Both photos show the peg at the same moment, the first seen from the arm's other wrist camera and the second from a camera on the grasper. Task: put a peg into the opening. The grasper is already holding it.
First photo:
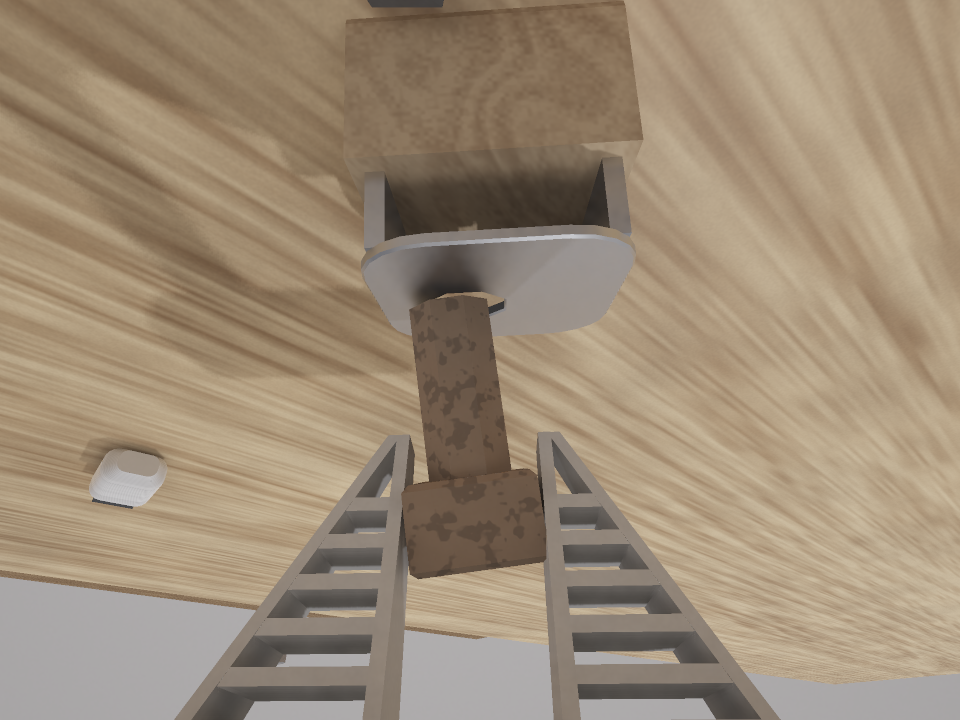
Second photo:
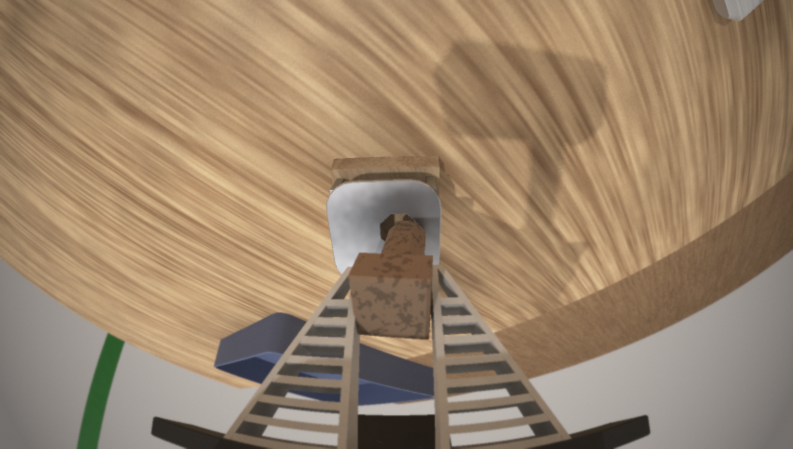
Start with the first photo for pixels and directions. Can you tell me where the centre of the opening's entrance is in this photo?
(466, 307)
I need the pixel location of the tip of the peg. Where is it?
(449, 308)
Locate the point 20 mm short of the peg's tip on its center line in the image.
(463, 420)
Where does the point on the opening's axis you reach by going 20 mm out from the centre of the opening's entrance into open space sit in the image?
(471, 416)
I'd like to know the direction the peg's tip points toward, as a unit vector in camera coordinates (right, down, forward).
[-0.13, -0.97, 0.19]
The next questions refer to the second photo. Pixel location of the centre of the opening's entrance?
(399, 230)
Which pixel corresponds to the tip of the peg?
(407, 237)
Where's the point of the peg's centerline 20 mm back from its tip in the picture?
(400, 265)
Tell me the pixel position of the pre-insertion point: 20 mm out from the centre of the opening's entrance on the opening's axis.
(397, 261)
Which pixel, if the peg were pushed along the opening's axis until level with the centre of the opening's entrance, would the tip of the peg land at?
(407, 236)
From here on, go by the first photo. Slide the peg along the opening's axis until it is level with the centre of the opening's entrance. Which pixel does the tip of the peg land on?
(449, 303)
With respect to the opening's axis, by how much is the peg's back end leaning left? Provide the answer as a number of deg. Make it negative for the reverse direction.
-5
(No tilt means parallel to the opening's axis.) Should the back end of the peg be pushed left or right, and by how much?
Left, 5°
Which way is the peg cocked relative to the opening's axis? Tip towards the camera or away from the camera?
Towards
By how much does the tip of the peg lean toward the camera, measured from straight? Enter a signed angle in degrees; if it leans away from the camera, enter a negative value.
3°
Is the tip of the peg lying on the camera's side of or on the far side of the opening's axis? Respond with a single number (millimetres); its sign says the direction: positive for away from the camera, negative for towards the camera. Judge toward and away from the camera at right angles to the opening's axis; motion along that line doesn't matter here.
-2
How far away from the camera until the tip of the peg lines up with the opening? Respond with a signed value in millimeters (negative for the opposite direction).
2
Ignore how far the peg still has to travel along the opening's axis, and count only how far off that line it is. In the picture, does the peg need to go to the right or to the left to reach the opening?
It needs to go to the right.
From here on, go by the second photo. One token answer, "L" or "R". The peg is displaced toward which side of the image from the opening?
R
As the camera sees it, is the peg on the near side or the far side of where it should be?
the far side
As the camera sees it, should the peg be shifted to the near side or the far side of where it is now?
the near side
